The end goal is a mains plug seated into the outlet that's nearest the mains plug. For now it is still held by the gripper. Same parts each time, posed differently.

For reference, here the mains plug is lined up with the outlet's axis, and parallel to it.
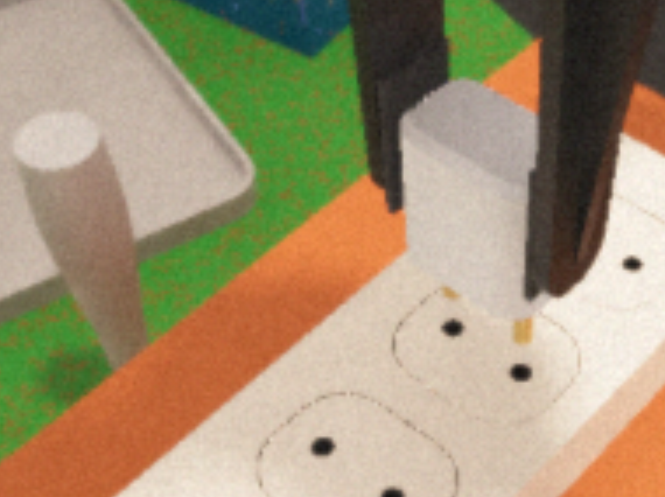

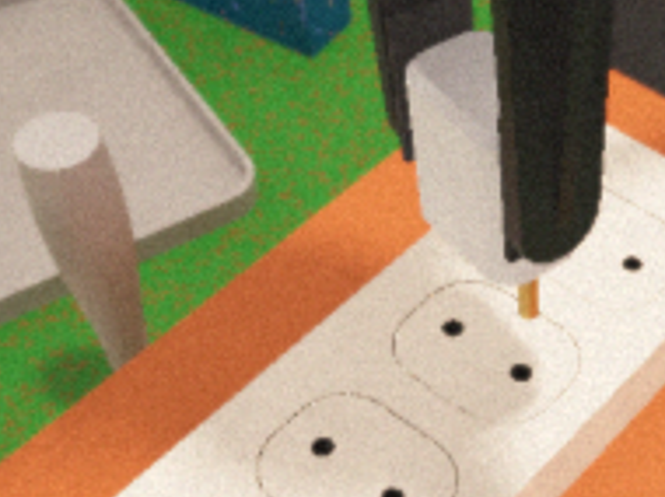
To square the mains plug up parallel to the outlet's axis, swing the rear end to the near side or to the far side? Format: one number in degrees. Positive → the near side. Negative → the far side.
2.8
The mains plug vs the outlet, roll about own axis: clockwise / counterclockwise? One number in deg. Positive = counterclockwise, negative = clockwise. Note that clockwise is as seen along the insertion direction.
-15.3
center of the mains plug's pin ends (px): [501, 286]
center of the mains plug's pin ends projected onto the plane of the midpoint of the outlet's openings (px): [499, 348]
